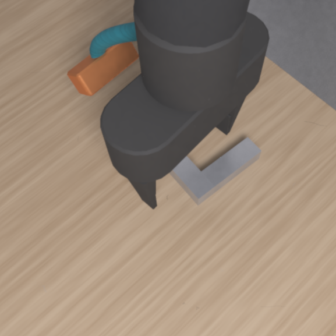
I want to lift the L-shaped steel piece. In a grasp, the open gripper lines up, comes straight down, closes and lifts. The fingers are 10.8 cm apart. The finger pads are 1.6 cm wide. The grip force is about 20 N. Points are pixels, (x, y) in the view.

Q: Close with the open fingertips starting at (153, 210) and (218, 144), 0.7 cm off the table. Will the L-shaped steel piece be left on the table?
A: No
